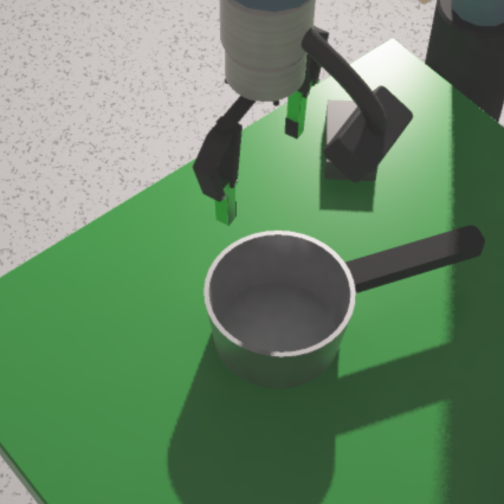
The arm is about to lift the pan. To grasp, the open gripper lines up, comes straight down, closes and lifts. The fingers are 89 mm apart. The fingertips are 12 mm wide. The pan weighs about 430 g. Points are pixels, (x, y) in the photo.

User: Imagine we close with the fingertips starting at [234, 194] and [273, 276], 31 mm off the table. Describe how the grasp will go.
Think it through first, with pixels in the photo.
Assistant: Way in: clear.
The fingers overlap it by 30 mm from their tips.
Width at the pads: 6 mm
Once gripped, the pads press on it about 10° from head-on.
Weight: about 430 g
Center of mass: [288, 313], 53 mm horizontally from the middle of where it's gripped
The pads can hold that.
Answer: It's held firmly, and lifts cleanly.
